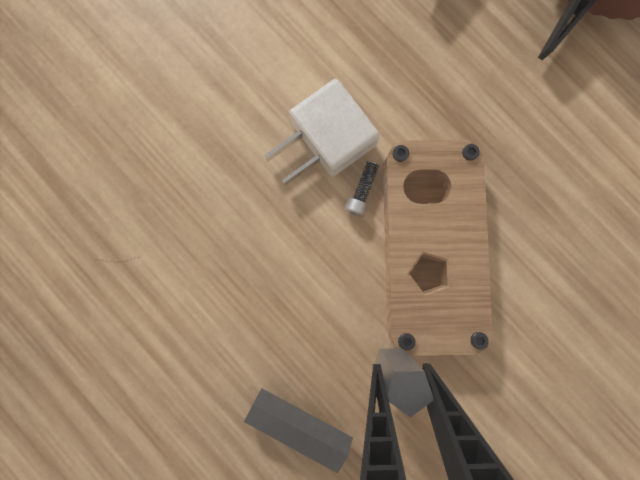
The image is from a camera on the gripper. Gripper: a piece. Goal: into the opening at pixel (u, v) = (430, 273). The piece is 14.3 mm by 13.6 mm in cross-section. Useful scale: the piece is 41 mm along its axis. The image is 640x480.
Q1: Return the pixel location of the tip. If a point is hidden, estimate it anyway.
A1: [390, 364]
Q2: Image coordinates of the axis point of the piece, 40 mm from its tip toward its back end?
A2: [409, 390]
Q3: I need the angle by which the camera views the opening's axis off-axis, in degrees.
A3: 12.9°
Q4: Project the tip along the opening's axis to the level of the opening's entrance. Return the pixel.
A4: [390, 363]
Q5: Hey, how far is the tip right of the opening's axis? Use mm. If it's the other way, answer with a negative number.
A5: -16.5
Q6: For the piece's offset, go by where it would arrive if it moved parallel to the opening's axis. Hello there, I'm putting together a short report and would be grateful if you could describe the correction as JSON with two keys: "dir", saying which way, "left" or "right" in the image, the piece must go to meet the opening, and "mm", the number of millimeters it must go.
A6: {"dir": "right", "mm": 16.5}
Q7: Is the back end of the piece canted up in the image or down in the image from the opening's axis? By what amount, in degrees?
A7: Down, 1.5°
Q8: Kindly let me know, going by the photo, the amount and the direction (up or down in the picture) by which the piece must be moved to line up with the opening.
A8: Up, 35.0 mm
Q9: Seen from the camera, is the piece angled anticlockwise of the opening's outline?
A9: Yes
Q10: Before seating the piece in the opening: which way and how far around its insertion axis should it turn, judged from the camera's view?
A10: clockwise 17.5°
